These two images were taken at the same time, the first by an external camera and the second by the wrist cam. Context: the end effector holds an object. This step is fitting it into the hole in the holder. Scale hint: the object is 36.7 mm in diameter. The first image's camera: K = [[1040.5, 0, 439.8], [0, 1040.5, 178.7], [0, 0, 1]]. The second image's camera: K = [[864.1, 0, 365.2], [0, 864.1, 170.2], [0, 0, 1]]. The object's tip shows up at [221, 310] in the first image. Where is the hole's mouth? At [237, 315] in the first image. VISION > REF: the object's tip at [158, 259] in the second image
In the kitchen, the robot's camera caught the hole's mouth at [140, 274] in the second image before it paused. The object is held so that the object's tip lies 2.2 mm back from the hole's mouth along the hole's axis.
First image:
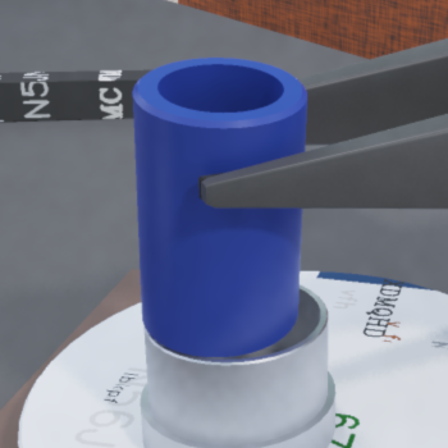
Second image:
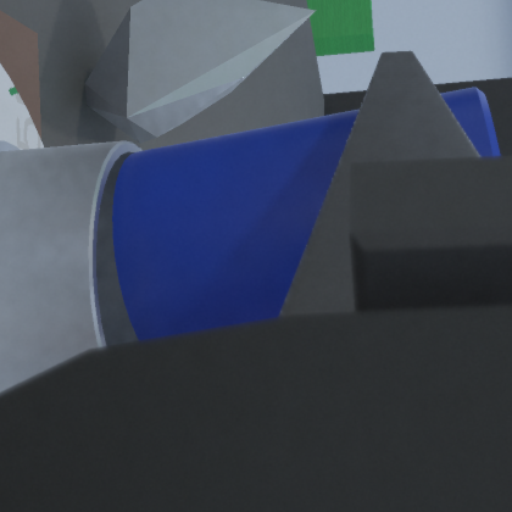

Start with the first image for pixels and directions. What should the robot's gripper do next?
Tilt the object's back end 6° to the far side, pivoting on its tip. Shift the object 0.0038 m right. Then guide it straight in.
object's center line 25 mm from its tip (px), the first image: [221, 220]
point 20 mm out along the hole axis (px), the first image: [235, 240]
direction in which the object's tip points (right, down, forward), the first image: [-0.10, 0.88, 0.46]
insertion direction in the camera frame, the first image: [-0.05, 0.93, 0.37]
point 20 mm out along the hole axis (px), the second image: [261, 264]
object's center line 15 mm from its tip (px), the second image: [245, 243]
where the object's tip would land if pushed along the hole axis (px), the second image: [146, 260]
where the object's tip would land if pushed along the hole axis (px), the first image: [221, 318]

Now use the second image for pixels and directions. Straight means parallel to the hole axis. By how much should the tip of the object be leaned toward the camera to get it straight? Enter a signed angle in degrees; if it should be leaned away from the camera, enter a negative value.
4°

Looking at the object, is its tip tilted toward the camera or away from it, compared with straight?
away

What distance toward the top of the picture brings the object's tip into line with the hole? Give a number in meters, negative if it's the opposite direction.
-0.0022

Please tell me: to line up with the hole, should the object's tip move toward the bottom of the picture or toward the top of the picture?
down
